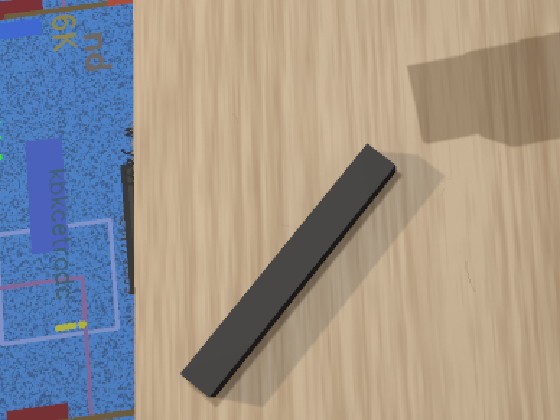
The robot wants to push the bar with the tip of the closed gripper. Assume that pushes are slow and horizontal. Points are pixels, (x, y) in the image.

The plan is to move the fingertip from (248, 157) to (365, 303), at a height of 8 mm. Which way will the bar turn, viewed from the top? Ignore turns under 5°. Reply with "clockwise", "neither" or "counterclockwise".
clockwise
